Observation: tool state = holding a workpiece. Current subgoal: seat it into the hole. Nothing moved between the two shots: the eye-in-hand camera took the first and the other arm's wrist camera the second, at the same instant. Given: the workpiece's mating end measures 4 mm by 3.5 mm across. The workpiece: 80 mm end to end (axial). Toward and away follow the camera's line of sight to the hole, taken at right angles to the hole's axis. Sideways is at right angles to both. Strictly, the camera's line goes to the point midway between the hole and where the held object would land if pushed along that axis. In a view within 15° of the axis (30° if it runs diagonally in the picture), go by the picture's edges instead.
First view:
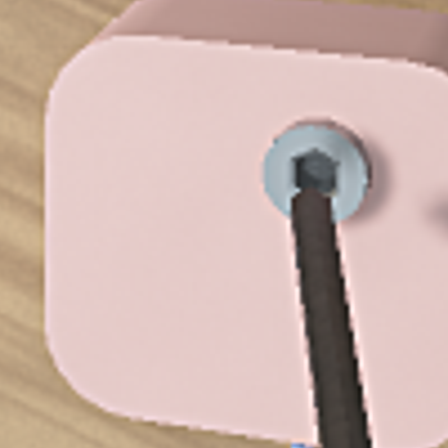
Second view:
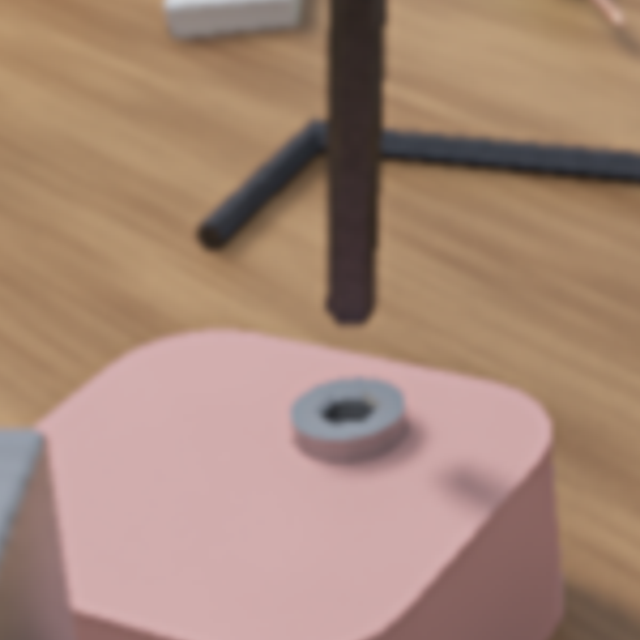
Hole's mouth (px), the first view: [313, 176]
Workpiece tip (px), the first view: [310, 205]
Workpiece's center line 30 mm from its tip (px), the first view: [340, 410]
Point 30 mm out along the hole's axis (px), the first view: [239, 303]
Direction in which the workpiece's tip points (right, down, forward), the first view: [0.02, -0.52, 0.86]
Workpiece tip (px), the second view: [350, 313]
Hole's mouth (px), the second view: [347, 407]
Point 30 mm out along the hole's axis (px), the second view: [291, 50]
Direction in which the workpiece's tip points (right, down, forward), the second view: [-0.07, 0.56, 0.82]
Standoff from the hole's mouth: 8.6 mm
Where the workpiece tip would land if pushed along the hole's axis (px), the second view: [364, 406]
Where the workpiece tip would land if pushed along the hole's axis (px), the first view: [328, 172]
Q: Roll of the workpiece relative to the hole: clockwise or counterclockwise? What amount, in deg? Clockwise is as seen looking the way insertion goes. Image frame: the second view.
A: Counterclockwise, 1°
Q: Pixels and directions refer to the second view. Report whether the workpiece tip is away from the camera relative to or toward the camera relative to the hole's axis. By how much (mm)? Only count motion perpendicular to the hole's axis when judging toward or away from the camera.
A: Toward, 0.3 mm
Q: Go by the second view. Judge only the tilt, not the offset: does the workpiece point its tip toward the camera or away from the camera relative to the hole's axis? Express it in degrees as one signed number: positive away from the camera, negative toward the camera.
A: 17
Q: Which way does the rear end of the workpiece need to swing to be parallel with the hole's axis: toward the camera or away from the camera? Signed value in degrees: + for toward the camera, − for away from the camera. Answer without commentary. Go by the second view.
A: -17
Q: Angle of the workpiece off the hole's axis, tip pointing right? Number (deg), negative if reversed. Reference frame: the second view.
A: -7
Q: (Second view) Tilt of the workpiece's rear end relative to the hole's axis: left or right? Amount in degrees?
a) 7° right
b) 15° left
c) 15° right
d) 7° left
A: a
